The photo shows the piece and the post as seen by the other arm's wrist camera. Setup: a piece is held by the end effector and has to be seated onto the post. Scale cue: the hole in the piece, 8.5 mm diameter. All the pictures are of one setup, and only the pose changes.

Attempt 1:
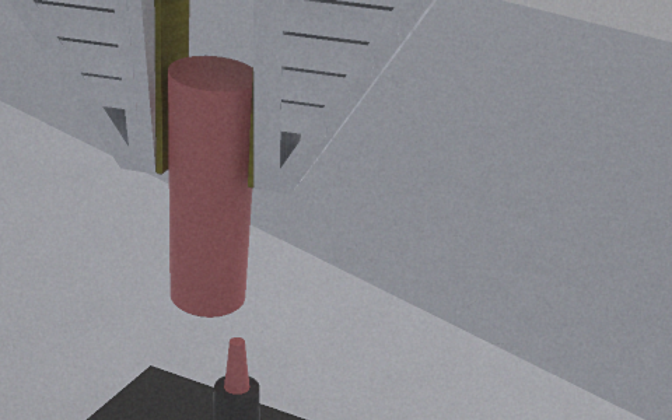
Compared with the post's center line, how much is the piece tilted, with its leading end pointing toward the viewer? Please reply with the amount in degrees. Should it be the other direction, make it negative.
-5.3
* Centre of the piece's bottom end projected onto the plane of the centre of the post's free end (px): (208, 334)

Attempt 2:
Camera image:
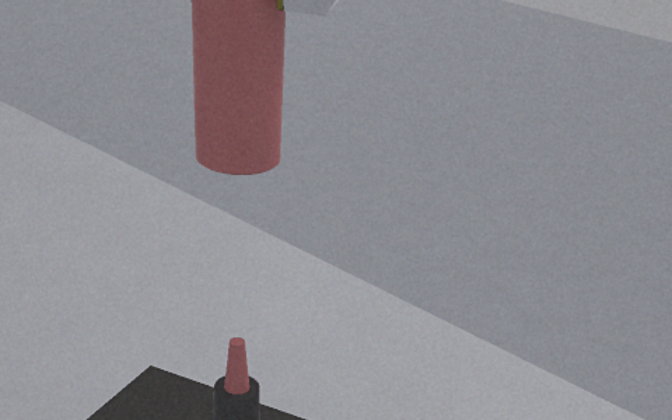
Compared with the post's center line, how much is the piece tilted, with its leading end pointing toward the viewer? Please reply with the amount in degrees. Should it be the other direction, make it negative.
0.0
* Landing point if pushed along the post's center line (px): (237, 341)

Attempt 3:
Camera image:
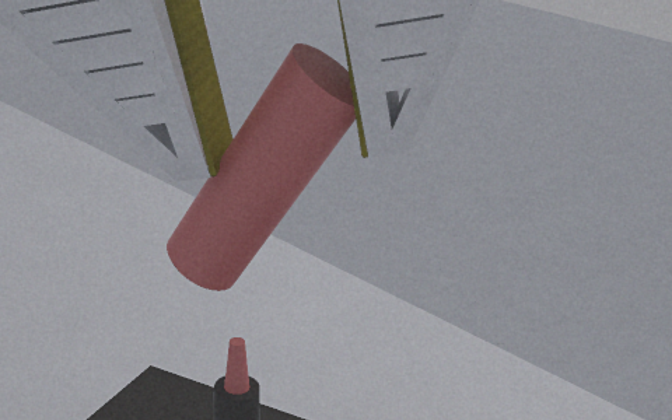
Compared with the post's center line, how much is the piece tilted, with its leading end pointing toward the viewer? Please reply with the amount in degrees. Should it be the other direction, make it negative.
-10.2
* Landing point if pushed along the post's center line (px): (202, 335)

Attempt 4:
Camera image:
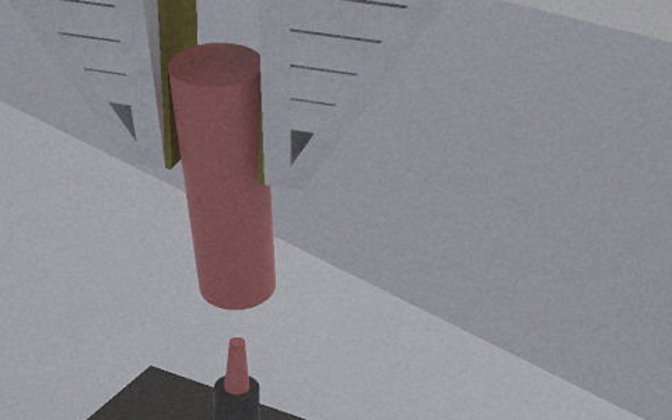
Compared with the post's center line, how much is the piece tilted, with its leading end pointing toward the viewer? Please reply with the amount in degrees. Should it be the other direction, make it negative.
-10.1
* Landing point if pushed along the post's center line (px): (237, 341)

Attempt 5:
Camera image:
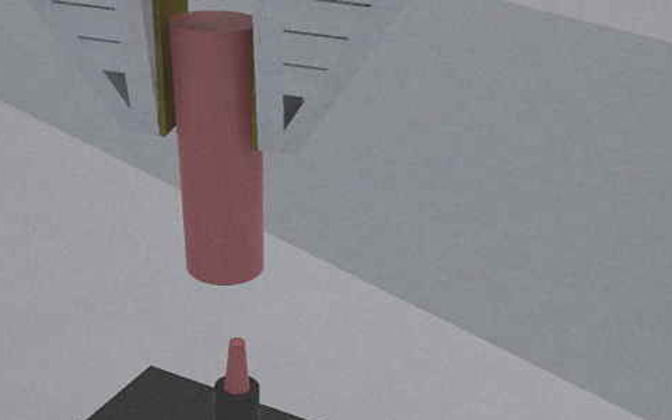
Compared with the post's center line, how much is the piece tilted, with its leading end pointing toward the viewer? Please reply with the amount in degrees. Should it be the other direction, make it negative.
0.5
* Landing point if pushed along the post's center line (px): (225, 337)

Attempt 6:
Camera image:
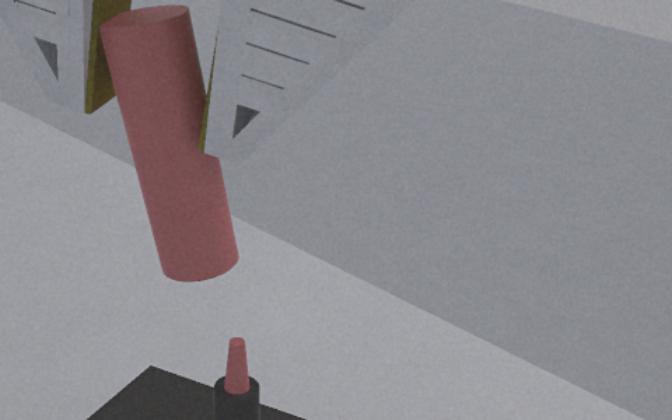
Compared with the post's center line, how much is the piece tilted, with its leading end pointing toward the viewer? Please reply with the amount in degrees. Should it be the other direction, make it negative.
2.8
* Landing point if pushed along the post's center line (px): (202, 337)

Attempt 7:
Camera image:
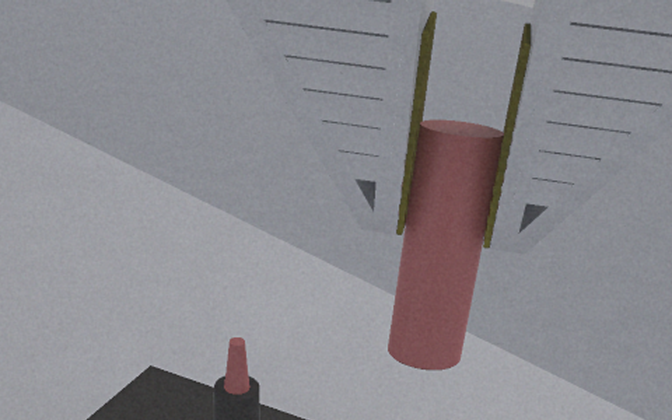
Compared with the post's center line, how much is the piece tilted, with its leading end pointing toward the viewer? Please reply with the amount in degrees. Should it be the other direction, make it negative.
8.8
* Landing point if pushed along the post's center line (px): (422, 360)

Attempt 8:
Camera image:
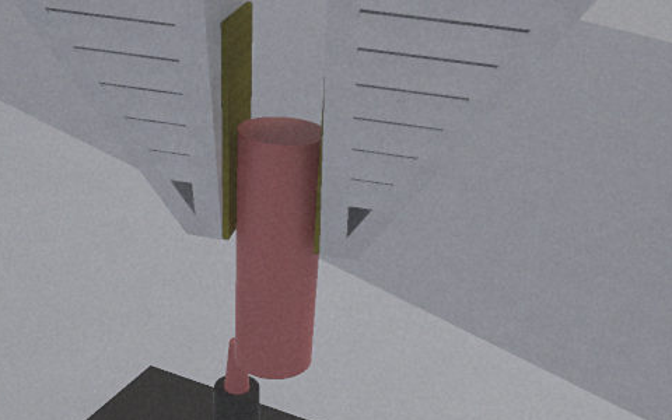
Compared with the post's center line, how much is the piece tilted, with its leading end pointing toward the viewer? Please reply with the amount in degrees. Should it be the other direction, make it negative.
2.0
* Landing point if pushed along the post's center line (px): (272, 368)
